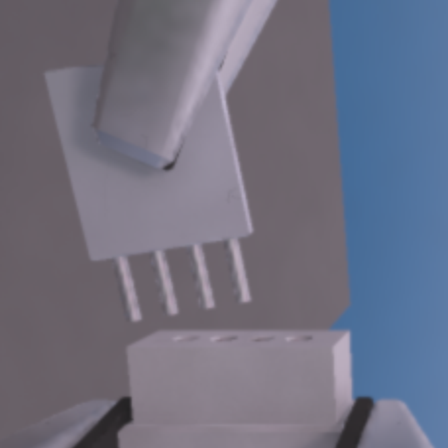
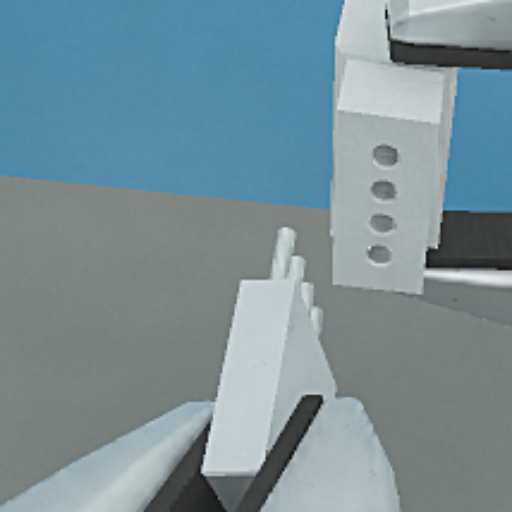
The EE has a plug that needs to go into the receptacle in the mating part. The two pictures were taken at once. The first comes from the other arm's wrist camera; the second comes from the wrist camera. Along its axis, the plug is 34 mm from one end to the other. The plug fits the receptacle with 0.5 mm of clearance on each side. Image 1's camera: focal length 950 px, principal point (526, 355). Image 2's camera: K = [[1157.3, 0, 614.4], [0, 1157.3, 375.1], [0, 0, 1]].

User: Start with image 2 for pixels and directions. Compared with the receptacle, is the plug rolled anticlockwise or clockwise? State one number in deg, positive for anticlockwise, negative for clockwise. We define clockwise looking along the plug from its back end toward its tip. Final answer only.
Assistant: 12
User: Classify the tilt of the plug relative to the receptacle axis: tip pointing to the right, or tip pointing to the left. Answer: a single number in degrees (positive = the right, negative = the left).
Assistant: -1
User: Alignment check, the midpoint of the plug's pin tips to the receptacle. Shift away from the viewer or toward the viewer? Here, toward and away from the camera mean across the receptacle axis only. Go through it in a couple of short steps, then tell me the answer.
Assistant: Image 2: tip at (302, 274), receptacle at (382, 208)
Image 1: tip at (189, 310), receptacle at (242, 338)
Let g be the gap along the axis, d the offset away from image 2's camera, and s the offset to the right in image 2
s ≈ -7.9 mm
In image 2 it looks 9.6 mm out along the axis: 0.64 g + 0.77 d + 0.03 s = 9.6
In image 1 it looks 4.3 mm out along the axis: 0.98 g + 0.07 d - 0.17 s = 4.3
Solving: g = 2.2 mm, d = 10.9 mm
So: Toward
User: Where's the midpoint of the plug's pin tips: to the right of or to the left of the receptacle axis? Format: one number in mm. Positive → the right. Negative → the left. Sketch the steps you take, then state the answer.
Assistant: Tip at (302, 274), receptacle at (382, 208)
Gap along the axis ≈ 2.2 mm
Pushed straight in, it lands at (304, 262)
Its miss has a component of 66.9 px to the left
Scale that way ≈ 8.43 px/mm
Offset = 66.9 / 8.43 = 7.9 mm
So: -7.9
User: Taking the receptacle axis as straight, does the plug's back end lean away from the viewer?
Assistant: Yes
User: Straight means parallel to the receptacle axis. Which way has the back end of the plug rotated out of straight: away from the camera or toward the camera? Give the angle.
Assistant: Away from the camera, 8°
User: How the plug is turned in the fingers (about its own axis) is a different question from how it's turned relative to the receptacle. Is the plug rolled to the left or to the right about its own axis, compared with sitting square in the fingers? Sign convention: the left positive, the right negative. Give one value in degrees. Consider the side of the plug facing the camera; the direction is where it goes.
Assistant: 0
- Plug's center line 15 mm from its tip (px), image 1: (165, 205)
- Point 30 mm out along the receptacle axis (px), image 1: (227, 107)
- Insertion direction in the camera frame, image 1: [0.00, 0.98, 0.21]
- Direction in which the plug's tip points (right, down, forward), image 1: [0.14, 0.96, 0.22]
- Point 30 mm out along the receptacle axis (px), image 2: (354, 395)
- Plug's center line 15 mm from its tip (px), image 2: (285, 374)
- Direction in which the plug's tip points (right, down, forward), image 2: [-0.02, -0.82, 0.57]
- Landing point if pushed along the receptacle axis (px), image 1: (190, 325)
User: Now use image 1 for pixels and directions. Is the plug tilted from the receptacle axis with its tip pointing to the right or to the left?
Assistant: Right
